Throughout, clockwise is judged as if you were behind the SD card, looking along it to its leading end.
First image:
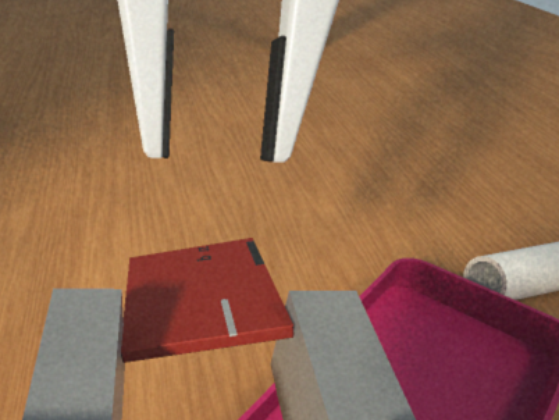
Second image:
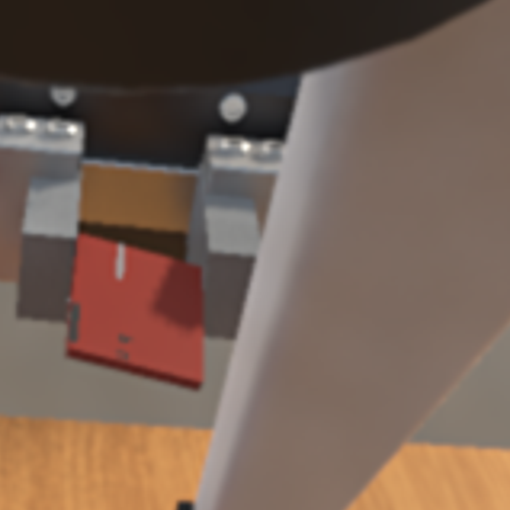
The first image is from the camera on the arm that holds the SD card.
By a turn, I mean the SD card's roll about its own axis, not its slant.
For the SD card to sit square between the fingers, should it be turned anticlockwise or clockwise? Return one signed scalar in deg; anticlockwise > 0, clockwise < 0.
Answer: -10.7
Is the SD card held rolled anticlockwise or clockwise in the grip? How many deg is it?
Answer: 10.7° anticlockwise
